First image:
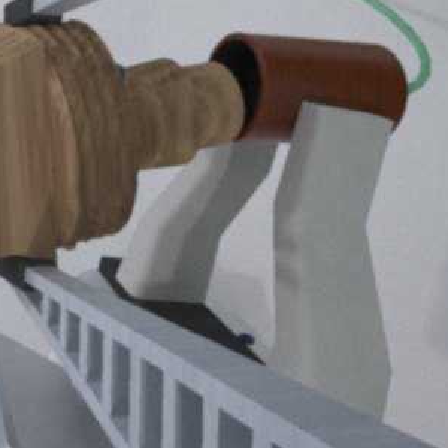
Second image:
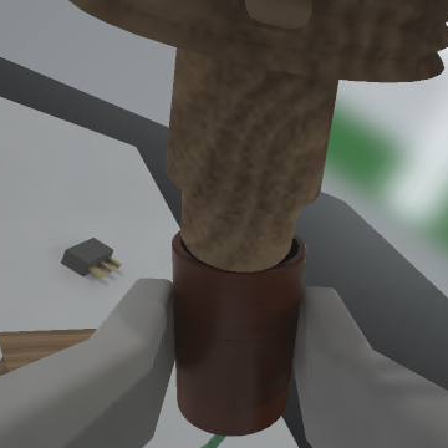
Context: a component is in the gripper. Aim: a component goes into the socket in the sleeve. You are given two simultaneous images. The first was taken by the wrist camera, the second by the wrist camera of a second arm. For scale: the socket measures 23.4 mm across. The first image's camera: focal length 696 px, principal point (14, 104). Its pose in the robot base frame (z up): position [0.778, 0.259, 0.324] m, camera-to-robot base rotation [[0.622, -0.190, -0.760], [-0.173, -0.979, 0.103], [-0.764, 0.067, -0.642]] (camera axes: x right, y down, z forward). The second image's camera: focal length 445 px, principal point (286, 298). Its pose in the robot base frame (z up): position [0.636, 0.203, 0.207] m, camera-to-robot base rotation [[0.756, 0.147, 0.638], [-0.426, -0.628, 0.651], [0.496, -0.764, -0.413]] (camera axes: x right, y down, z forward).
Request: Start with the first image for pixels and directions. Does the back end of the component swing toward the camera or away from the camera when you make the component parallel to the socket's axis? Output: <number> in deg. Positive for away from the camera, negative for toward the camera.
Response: +2

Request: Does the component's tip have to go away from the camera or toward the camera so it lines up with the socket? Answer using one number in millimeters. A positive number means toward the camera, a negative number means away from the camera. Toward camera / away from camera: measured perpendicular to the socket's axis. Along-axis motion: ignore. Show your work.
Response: The first image: tip at (218, 102), socket at (231, 87)
The second image: tip at (236, 239), socket at (240, 241)
Let g be the gap along the axis, d the offset away from the first image's camera, and s the offset downward in the first image
s ≈ 3.9 mm
In the first image it looks 2.7 mm out along the axis: 0.83 g + 0.56 d - 0.01 s = 2.7
In the second image it looks -0.8 mm across the axis (right is positive): -0.98 d + 0.2 s = -0.8
Solving: g = 2.2 mm, d = 1.6 mm
=> +1.6

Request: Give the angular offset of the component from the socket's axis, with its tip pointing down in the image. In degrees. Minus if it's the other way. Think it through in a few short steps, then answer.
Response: Tip at (218, 102)
50 mm back along its center line: (27, 138)
If it were straight, that would be at (23, 93)
The difference has a component of 45.3 px down in the image
At about 4.48 px/mm, that's 45.3 / 4.48 = 10.1 mm
Its back end leans asin(10.1 / 50) = 12° that way, so its tip points up in the image
=> -12

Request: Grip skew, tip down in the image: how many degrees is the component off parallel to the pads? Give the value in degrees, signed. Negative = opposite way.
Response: -12
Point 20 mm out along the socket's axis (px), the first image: (156, 82)
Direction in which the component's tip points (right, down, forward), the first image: [0.94, -0.16, 0.31]
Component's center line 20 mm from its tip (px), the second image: (250, 135)
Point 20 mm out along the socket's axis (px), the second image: (245, 136)
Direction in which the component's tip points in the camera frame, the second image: [-0.18, 0.74, 0.64]
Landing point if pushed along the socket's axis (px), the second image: (236, 250)
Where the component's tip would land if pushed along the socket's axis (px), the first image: (226, 103)
